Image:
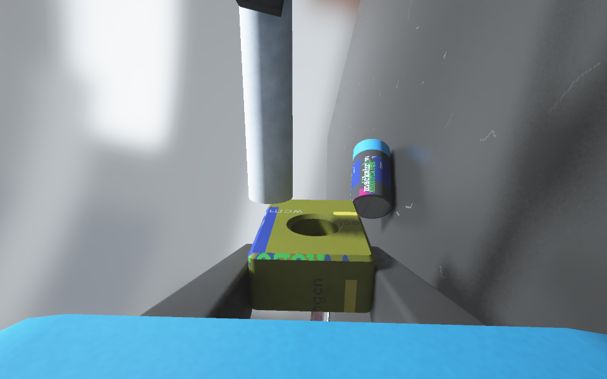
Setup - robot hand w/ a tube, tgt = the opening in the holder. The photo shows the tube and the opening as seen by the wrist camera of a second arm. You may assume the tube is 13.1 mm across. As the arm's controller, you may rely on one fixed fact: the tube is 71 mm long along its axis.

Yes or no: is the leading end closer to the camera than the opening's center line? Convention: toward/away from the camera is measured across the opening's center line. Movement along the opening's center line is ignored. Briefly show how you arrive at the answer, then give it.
Leading end at [271, 196], opening at [314, 223]
Gap along the axis ≈ 8.3 mm
Pushed straight in, it lands at [271, 221]
Its miss has a component of 2.6 px farther from the camera
Scale that way ≈ 1.29 px/mm
Offset = 2.6 / 1.29 = 2.0 mm
Final answer: no
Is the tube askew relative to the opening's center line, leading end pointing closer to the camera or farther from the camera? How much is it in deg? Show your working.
If it were straight, the tube would be seen about 72° from end-on
It's seen about 70° from end-on
Its rear end leans 72 - 70 = 2° closer to the camera, so its leading end points farther from the camera
Final answer: 2° farther
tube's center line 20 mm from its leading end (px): [269, 129]
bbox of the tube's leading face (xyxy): [249, 189, 292, 204]
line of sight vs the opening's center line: 67°
